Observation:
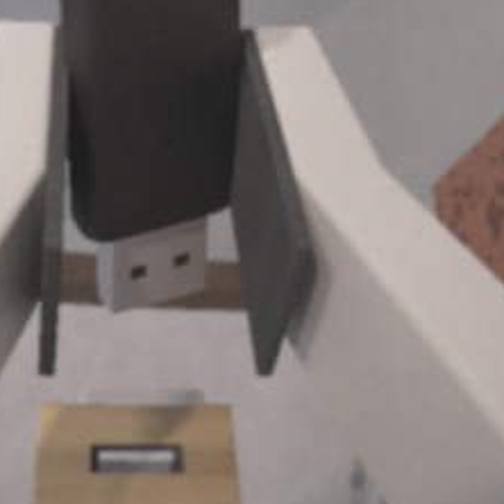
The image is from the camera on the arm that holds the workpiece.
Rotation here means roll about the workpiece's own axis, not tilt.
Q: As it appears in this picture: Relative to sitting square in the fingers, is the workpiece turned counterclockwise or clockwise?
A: counterclockwise
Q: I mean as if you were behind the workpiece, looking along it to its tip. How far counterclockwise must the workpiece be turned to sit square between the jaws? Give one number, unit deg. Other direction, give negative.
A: -20
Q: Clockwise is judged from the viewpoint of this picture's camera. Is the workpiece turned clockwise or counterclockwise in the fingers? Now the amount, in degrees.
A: counterclockwise, 20 deg
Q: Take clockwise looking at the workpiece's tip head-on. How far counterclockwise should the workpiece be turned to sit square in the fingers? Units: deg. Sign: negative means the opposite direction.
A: +20
